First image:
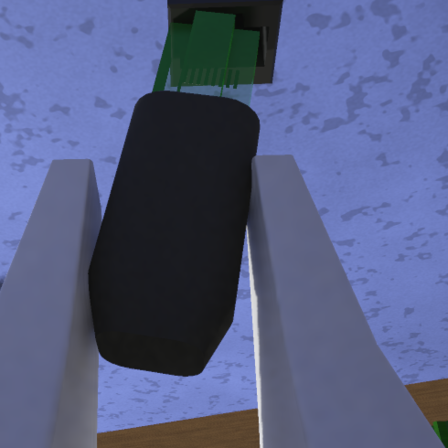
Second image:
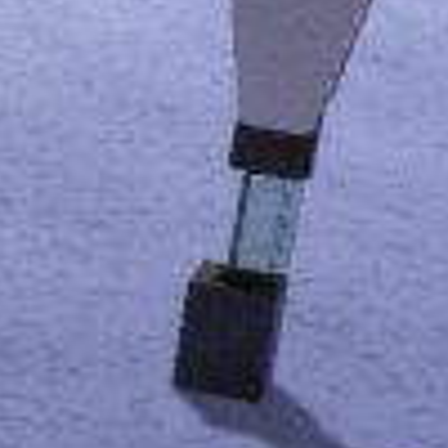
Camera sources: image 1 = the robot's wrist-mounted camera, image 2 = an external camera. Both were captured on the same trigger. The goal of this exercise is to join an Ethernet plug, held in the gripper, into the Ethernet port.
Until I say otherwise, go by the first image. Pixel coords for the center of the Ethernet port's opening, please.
[223, 48]

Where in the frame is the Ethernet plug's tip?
[214, 46]

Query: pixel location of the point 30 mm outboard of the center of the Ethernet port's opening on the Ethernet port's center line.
[238, 231]

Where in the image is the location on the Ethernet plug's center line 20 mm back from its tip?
[190, 160]

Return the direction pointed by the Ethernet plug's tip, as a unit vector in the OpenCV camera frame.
[0.17, -0.83, 0.53]

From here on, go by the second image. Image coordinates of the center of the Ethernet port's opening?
[239, 278]

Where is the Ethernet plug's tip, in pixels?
[251, 270]

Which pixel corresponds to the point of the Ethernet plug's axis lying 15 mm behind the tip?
[269, 174]

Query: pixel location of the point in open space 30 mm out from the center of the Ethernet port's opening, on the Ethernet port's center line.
[271, 87]

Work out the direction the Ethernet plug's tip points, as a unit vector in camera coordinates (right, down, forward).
[-0.18, 0.96, 0.22]

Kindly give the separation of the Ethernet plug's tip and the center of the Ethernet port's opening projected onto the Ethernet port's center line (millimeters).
1.2

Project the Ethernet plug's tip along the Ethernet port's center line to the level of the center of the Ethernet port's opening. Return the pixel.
[250, 277]

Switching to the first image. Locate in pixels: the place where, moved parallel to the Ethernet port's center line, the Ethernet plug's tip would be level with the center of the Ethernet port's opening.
[213, 39]

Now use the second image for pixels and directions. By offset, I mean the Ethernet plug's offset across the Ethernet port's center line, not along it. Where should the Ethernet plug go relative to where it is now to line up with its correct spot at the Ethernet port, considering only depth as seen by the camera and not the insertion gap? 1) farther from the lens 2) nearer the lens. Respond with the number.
2

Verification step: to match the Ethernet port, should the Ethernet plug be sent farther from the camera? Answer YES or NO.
NO

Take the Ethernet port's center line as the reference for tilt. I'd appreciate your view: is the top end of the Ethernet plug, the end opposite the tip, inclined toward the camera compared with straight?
No

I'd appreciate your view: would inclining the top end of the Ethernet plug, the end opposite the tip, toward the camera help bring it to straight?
Yes

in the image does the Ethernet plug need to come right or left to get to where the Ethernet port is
left

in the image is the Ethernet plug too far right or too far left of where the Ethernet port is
too far right

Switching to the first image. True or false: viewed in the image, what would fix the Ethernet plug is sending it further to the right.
True

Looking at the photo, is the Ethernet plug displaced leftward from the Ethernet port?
Yes
